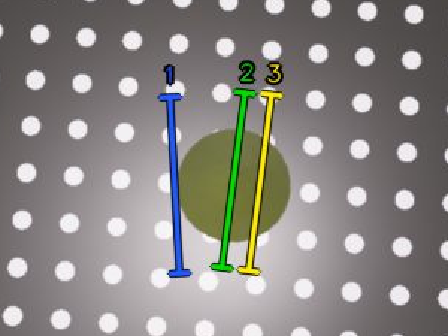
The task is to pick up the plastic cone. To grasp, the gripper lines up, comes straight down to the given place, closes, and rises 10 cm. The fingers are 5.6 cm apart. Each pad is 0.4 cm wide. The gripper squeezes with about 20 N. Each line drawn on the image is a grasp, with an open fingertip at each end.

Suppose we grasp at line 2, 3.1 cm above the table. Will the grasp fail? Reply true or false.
false
